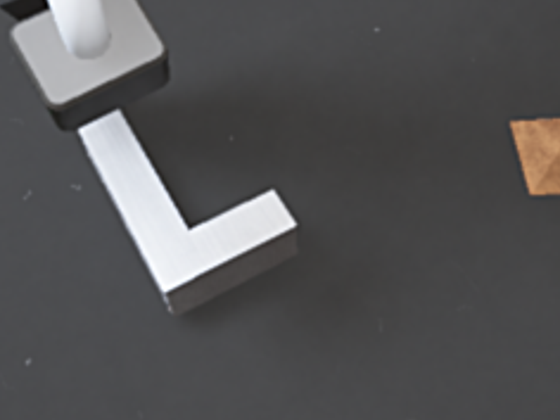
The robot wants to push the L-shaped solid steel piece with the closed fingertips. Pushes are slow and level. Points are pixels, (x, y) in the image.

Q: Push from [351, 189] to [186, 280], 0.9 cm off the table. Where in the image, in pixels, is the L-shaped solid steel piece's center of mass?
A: [172, 216]

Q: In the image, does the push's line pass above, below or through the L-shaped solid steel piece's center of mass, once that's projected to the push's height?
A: Below it

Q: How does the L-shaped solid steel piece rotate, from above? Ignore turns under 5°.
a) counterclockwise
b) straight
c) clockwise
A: c
